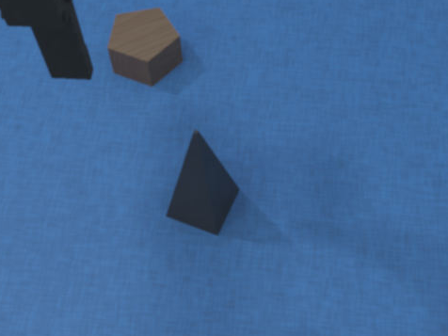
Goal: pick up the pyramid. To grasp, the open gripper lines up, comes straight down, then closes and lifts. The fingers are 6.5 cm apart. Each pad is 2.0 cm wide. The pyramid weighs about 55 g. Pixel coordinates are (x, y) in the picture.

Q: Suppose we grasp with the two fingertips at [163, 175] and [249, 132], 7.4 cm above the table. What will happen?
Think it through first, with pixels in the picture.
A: Way in: clear.
The fingers overlap it by 2.1 cm from their tips.
Width at the pads: 1.5 cm
Once gripped, the pads press on it about 15° from head-on.
Weight: about 55 g
Center of mass: [201, 186], 0.1 cm horizontally from the middle of where it's gripped
The pads can hold that.
Answer: It's held firmly, and lifts cleanly.
